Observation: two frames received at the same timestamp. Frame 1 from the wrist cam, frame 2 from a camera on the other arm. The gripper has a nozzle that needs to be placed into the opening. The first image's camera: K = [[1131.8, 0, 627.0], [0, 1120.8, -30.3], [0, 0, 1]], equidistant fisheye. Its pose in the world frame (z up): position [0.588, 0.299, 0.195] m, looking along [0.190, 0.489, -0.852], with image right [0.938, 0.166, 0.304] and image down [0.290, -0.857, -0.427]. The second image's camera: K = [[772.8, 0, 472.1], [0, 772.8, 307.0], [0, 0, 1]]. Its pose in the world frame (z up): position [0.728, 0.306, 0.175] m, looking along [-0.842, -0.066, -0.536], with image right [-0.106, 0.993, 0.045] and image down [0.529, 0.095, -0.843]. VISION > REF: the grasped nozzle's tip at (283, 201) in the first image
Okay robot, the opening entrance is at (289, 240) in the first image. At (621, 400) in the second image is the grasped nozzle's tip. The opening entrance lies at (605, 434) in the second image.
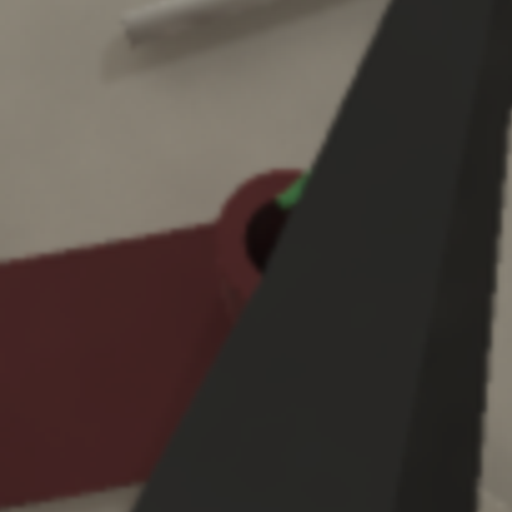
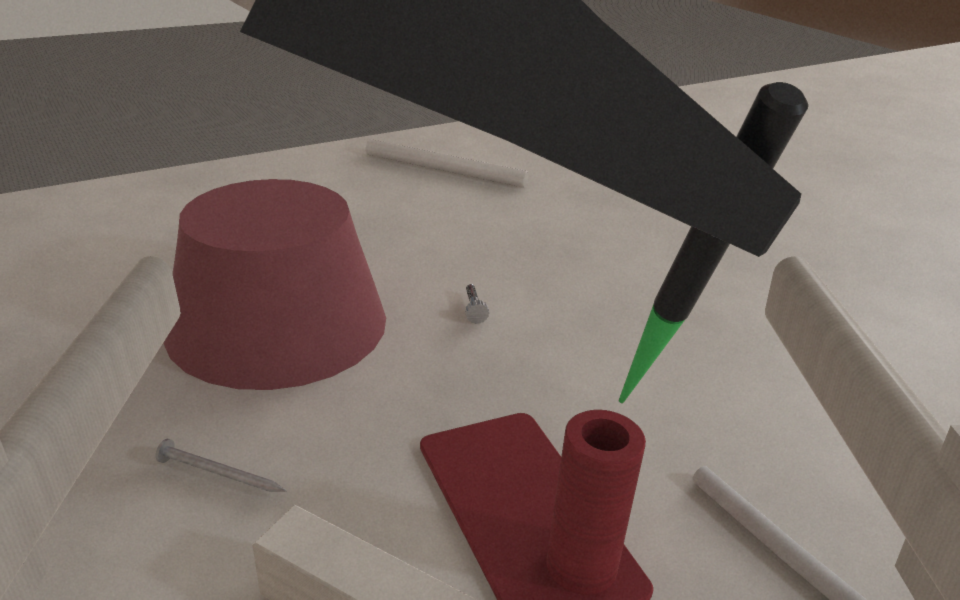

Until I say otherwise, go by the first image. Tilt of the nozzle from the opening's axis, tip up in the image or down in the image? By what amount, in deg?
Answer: 3° down

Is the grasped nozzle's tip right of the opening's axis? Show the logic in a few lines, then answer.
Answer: Tip at (283, 201), opening at (289, 240)
Gap along the axis ≈ 9.5 mm
Pushed straight in, it lands at (282, 218)
Its miss has a component of 9.0 px left
Scale that way ≈ 7.75 px/mm
Offset = 9.0 / 7.75 = 1.2 mm
So: no

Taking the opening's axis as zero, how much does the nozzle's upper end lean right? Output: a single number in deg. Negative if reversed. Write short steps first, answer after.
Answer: Tip at (283, 201)
10 mm back along its center line: (316, 181)
If it were straight, that would be at (285, 180)
The difference has a component of 30.8 px right
At about 8.8 px/mm, that's 30.8 / 8.8 = 3.5 mm
Its upper end leans asin(3.5 / 10) = 20° that way, so its tip points left
So: 20

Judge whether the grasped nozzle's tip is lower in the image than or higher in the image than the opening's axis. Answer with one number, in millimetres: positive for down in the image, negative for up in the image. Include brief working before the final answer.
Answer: Tip at (283, 201), opening at (289, 240)
Gap along the axis ≈ 9.5 mm
Pushed straight in, it lands at (282, 218)
Its miss has a component of 20.8 px up in the image
Scale that way ≈ 7.5 px/mm
Offset = 20.8 / 7.5 = 2.8 mm
So: -2.8
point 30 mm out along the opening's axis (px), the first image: (296, 181)
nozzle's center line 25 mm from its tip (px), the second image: (653, 341)
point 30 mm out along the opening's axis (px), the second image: (624, 332)
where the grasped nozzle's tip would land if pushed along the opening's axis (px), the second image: (615, 431)
